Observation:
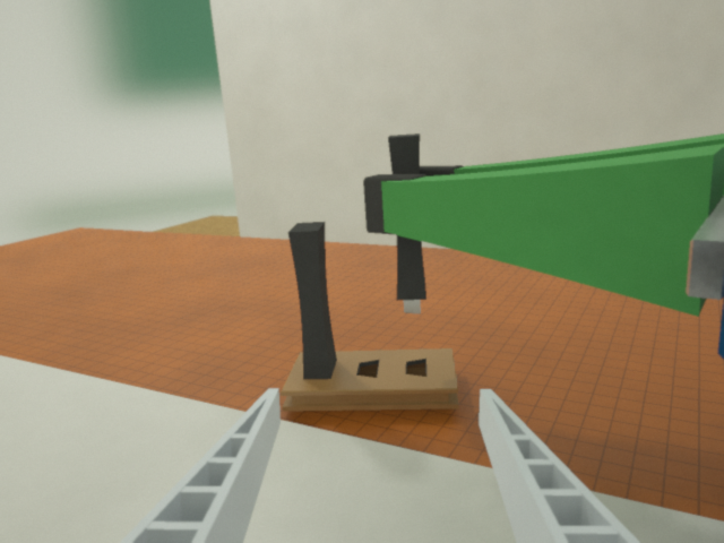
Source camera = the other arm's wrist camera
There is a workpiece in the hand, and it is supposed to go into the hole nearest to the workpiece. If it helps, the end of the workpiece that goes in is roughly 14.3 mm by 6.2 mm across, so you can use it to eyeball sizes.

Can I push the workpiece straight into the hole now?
Yes. It's lined up and straight, so push it straight in.

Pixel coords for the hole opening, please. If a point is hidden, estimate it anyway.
(416, 367)

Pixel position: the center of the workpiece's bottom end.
(412, 308)

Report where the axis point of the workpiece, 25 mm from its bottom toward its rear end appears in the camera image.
(409, 244)

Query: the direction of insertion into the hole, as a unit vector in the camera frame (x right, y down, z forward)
[0.07, 0.96, 0.27]

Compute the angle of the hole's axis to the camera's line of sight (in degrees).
64.8

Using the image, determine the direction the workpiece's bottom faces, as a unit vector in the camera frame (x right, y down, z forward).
[0.07, 0.96, 0.27]

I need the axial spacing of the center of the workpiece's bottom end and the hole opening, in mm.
24.5

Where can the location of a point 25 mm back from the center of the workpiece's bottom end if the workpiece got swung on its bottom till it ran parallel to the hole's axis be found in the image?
(409, 244)

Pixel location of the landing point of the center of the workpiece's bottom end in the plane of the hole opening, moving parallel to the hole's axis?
(415, 367)

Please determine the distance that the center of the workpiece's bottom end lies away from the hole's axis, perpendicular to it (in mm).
0.5
